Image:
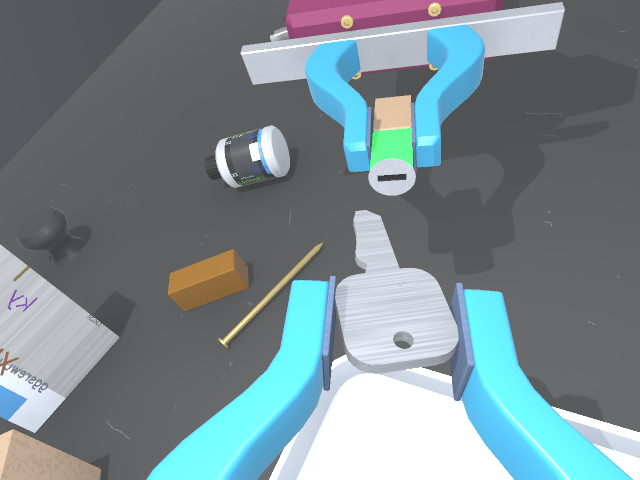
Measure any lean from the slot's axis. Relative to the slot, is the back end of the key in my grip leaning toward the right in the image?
Yes
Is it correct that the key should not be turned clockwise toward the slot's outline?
Yes
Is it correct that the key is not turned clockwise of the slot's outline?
No
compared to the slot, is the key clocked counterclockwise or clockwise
clockwise
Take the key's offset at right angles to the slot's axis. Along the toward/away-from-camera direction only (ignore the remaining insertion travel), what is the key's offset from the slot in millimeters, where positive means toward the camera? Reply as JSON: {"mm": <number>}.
{"mm": 10.8}
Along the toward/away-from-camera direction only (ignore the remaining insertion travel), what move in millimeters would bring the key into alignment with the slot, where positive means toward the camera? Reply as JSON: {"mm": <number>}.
{"mm": -10.8}
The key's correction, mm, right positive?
8.3 mm
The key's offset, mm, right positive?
-8.3 mm
